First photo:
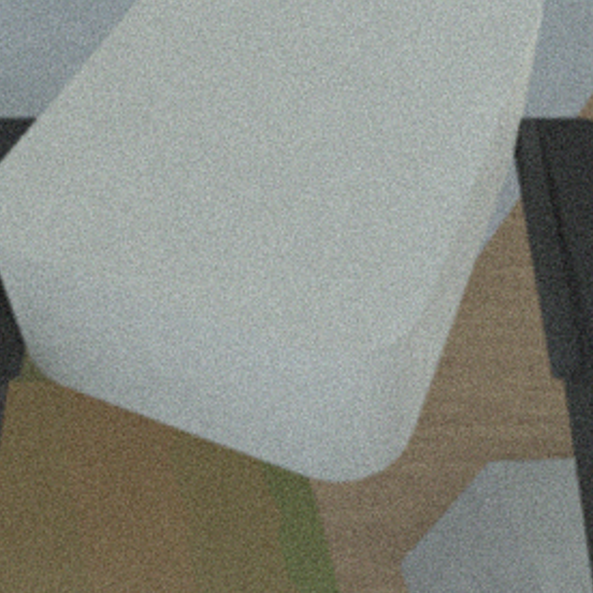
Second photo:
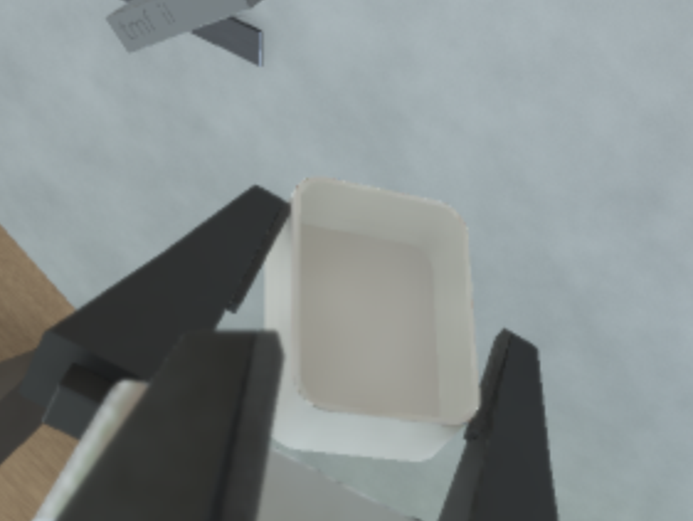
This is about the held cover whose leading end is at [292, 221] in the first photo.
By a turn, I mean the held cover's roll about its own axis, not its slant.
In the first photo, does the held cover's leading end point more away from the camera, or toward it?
away
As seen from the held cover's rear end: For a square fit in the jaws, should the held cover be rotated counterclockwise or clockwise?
counterclockwise
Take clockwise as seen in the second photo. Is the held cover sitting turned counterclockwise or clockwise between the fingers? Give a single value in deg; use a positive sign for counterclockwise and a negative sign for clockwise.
22.6
